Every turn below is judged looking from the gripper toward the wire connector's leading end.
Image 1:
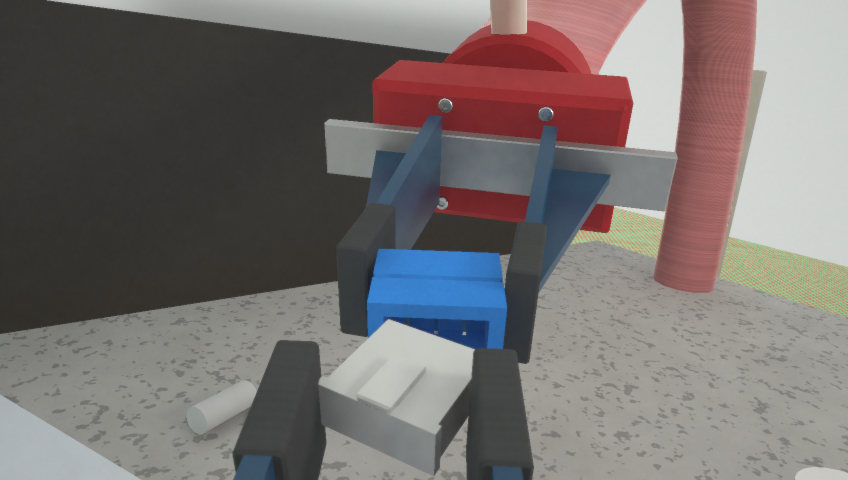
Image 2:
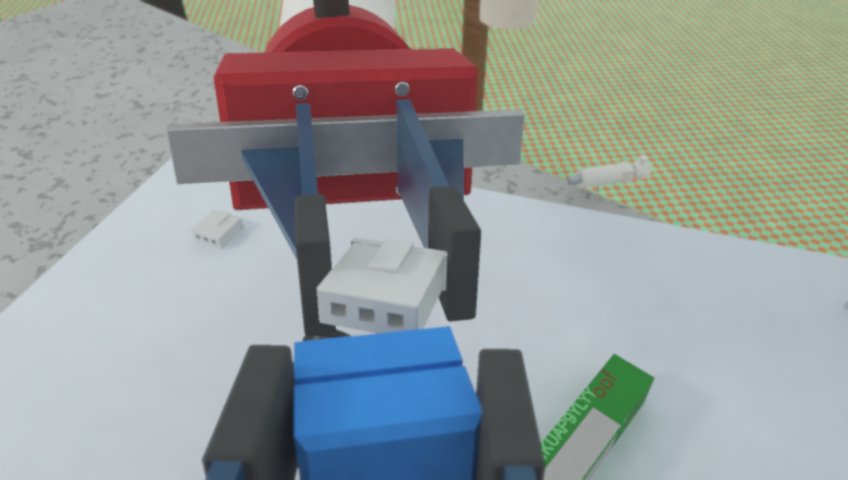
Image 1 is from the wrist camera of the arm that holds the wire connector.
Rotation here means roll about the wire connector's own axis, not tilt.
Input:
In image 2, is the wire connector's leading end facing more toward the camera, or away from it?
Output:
toward
